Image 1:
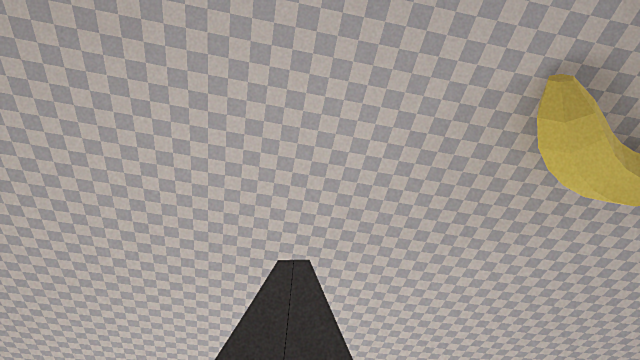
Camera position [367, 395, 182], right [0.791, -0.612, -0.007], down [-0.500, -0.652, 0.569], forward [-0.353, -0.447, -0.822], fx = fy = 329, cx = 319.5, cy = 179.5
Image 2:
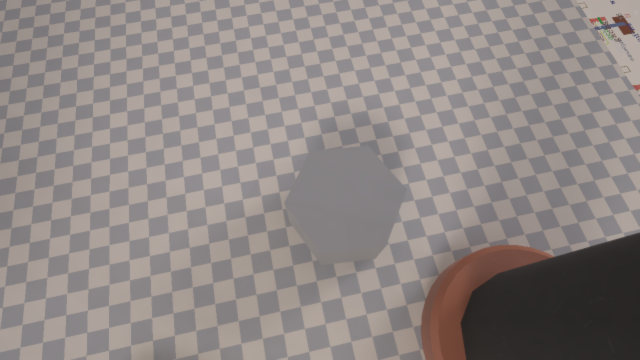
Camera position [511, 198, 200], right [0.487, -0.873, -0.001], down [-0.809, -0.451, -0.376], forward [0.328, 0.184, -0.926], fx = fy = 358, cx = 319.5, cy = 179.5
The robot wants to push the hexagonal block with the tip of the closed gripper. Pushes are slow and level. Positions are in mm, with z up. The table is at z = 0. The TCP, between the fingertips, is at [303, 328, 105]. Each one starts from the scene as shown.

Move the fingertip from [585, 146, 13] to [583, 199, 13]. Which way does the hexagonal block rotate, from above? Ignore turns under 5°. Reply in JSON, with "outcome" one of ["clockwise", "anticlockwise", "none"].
{"outcome": "anticlockwise"}

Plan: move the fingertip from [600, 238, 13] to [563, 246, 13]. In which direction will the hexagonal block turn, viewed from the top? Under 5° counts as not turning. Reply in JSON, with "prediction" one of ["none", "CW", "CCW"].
{"prediction": "CCW"}

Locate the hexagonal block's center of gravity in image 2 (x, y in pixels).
[343, 207]
